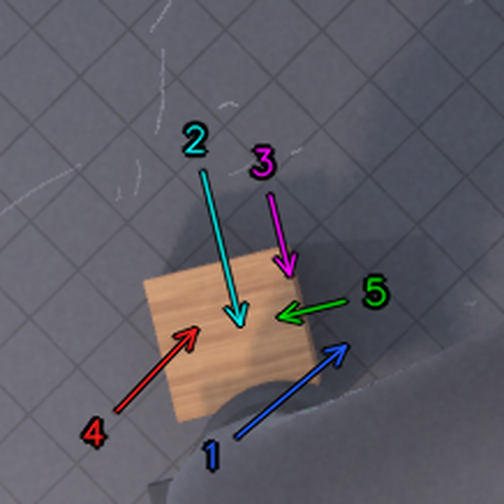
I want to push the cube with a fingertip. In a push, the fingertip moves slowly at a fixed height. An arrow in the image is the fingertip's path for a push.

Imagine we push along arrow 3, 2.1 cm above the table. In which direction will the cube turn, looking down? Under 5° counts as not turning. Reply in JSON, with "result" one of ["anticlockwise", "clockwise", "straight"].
{"result": "clockwise"}

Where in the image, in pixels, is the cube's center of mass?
(236, 329)

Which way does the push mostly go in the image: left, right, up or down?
down

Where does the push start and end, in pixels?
From (270, 194) to (289, 274)
